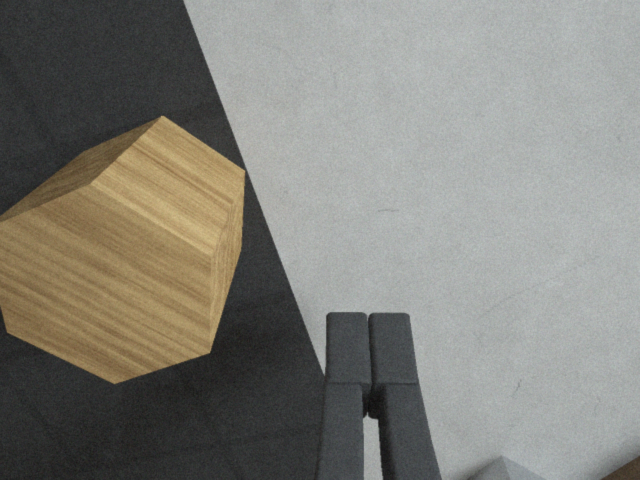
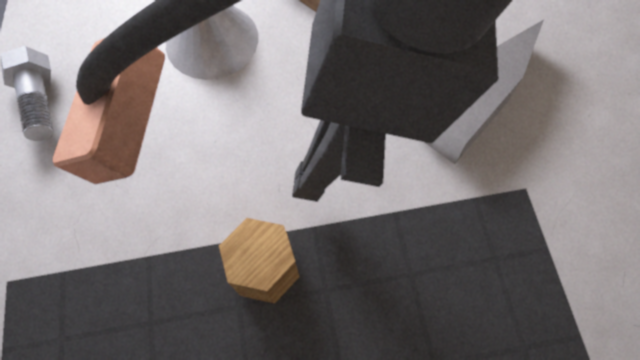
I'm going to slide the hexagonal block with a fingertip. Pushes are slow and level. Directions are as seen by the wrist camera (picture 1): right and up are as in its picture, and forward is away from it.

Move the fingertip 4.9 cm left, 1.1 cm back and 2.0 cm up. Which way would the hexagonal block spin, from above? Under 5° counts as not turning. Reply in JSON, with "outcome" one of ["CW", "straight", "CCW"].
{"outcome": "straight"}

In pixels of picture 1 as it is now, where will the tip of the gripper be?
(149, 251)

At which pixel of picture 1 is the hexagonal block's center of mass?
(140, 242)

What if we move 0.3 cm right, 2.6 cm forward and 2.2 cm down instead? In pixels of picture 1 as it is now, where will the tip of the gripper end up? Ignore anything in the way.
(368, 389)
